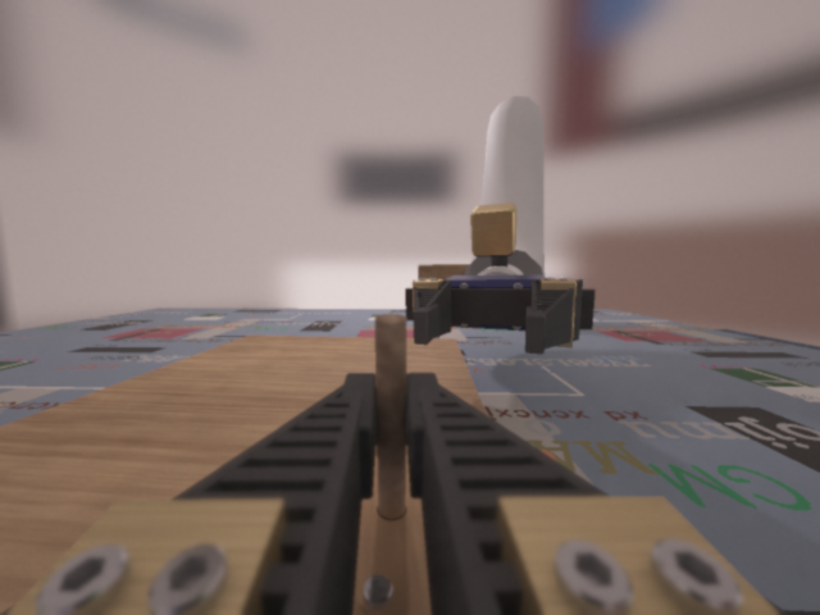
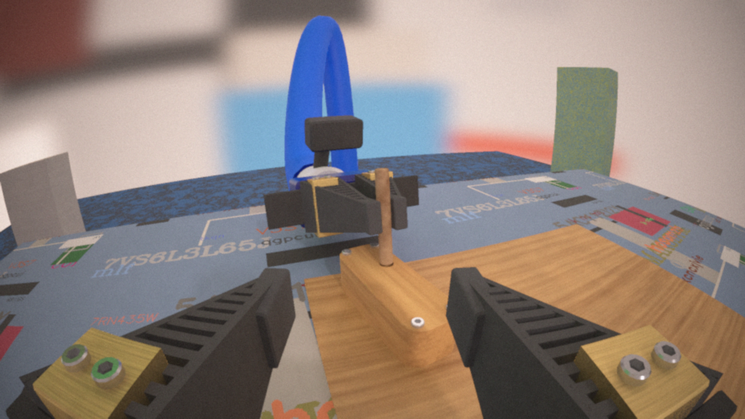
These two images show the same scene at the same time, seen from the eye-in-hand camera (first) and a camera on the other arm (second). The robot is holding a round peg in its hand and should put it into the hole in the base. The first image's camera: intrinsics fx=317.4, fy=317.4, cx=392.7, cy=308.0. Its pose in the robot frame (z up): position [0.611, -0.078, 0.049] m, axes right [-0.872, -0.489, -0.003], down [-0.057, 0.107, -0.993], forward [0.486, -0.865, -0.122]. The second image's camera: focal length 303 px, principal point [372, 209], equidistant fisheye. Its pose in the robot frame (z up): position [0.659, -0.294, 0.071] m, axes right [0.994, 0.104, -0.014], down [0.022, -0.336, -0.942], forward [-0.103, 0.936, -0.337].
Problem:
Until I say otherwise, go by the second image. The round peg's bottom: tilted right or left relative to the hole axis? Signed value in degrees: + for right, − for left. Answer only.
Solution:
+3
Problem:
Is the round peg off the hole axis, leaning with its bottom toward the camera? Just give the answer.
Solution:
yes
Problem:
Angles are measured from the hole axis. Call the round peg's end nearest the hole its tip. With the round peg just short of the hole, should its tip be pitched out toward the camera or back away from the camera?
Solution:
Back away from the camera
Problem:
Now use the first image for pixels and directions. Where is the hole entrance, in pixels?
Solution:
[391, 509]
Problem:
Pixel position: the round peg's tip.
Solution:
[391, 507]
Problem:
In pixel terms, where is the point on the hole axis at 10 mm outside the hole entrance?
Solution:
[391, 474]
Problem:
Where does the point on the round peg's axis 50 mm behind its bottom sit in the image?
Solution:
[390, 328]
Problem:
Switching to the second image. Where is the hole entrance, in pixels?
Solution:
[386, 263]
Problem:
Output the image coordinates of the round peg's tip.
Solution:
[386, 262]
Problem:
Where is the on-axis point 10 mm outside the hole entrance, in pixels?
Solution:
[386, 247]
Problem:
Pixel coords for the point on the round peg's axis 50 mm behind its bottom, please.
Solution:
[381, 173]
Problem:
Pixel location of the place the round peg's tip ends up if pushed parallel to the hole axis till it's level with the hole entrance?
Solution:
[386, 263]
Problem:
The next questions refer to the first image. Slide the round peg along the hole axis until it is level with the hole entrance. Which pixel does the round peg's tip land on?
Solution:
[391, 509]
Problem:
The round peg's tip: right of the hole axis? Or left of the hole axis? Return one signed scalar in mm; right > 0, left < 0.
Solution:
0.0
